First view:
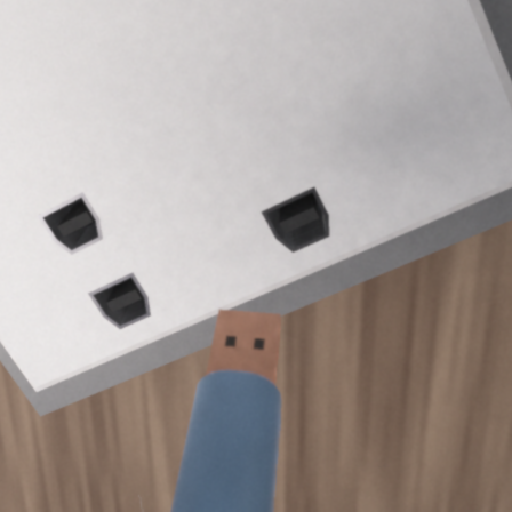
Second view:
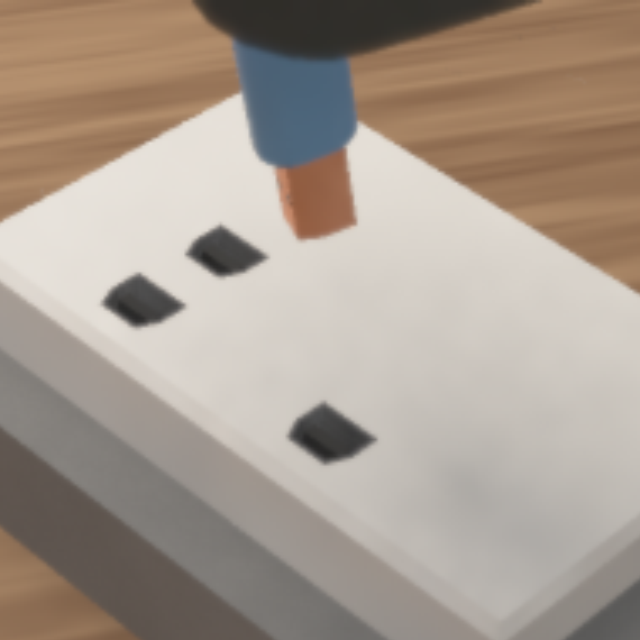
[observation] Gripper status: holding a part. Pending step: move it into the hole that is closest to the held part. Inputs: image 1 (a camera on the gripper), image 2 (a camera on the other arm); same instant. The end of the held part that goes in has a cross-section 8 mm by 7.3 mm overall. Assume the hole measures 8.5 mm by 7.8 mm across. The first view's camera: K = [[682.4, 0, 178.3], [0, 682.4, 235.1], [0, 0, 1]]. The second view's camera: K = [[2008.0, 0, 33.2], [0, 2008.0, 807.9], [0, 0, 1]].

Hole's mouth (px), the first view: (299, 222)
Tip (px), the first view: (250, 329)
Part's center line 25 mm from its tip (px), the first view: (225, 501)
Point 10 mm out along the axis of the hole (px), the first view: (301, 245)
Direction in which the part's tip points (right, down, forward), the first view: [0.19, -0.62, 0.76]
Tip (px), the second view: (318, 219)
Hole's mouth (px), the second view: (328, 435)
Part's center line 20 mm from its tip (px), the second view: (295, 80)
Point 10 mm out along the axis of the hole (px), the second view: (340, 378)
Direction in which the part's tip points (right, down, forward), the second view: [0.24, 0.58, 0.78]
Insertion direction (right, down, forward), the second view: [-0.05, 0.60, 0.80]
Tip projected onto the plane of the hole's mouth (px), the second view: (282, 403)
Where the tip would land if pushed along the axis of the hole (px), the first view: (255, 242)
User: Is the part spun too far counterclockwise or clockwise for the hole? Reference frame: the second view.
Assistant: Clockwise
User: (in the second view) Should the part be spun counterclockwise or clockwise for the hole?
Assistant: Counterclockwise
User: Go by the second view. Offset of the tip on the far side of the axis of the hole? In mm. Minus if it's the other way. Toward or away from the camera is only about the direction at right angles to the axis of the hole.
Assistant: 4.7
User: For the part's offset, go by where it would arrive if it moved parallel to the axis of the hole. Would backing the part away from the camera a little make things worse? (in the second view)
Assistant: Yes
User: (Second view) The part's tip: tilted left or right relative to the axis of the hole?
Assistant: Right
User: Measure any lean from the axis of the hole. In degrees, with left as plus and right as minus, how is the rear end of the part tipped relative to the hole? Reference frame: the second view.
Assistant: +16.3°
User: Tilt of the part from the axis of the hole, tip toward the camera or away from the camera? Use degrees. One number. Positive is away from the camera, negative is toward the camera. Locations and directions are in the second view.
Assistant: 4.0
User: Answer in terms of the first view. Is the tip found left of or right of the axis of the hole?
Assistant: Left
